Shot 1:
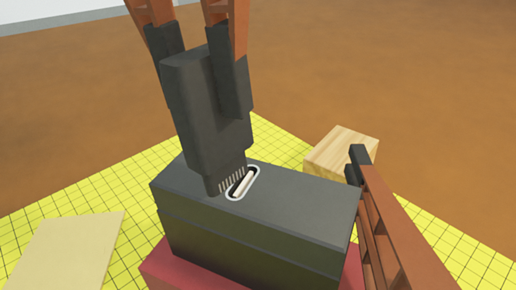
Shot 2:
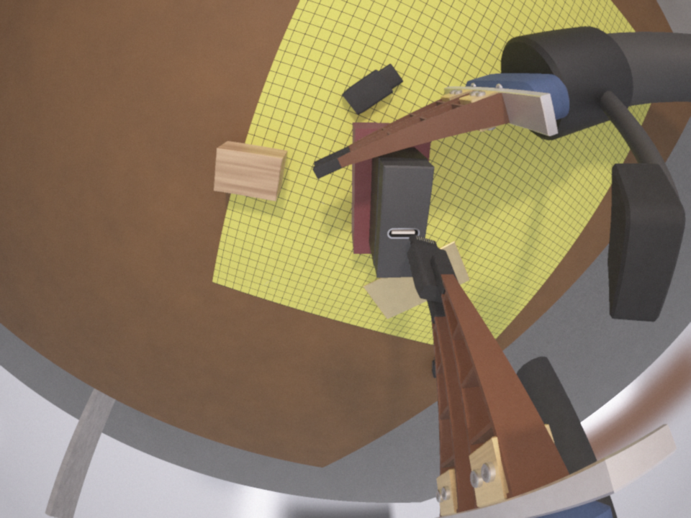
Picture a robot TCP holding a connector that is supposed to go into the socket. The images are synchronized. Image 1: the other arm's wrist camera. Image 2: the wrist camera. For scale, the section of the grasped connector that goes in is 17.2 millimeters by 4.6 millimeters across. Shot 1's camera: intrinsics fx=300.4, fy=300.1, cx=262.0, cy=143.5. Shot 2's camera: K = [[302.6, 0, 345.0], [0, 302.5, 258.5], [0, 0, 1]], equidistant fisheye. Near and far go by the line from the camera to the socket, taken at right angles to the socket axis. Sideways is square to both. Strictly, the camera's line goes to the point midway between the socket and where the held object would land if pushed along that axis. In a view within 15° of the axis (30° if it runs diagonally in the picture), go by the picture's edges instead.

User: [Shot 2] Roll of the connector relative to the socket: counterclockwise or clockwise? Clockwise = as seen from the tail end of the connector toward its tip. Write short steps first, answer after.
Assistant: Across its tip, its midline runs from (409, 236) to (435, 244)
Matched to the socket, that would run from (408, 240) to (436, 240)
So it's rolled about 17° clockwise
Final answer: Clockwise

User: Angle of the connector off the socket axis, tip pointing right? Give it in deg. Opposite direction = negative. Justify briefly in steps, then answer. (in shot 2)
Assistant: Tip at (422, 240)
30 mm back along its center line: (434, 276)
If it were straight, that would be at (437, 271)
The difference has a component of 4.5 px left
At about 2.01 px/mm, that's 4.5 / 2.01 = 2.2 mm
Its tail end leans asin(2.2 / 30) = 4° that way, so its tip points right
Final answer: 4

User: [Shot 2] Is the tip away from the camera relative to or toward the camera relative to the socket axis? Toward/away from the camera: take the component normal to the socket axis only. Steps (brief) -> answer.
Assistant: Shot 2: tip at (422, 240), socket at (403, 233)
Shot 1: tip at (228, 181), socket at (243, 181)
Let g be the gap along the axis, d the offset away from shot 2's camera, and s the offset to the right in shot 2
s ≈ 8.3 mm
In shot 2 it looks 7.9 mm out along the axis: 0.52 g + 0.85 d - 0.04 s = 7.9
In shot 1 it looks 0.4 mm out along the axis: 0.71 g + 0.04 d - 0.7 s = 0.4
Solving: g = 8.5 mm, d = 4.5 mm
Final answer: Away

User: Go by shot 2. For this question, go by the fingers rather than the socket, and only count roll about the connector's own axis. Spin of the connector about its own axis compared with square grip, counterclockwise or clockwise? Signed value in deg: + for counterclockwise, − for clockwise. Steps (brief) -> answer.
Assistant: Across its tip, its midline runs from (409, 236) to (435, 244)
Square in the fingers, that would run from (408, 240) to (436, 240)
So it's rolled about 17° clockwise
Final answer: -17

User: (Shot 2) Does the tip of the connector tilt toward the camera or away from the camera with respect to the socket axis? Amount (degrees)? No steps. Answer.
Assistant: Toward, 4 degrees
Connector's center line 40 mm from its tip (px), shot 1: (202, 64)
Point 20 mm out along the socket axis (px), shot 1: (239, 138)
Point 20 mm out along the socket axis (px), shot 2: (411, 251)
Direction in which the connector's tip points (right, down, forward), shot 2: [0.00, -0.63, 0.78]
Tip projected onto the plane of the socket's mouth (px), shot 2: (419, 233)
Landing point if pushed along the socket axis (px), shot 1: (230, 199)
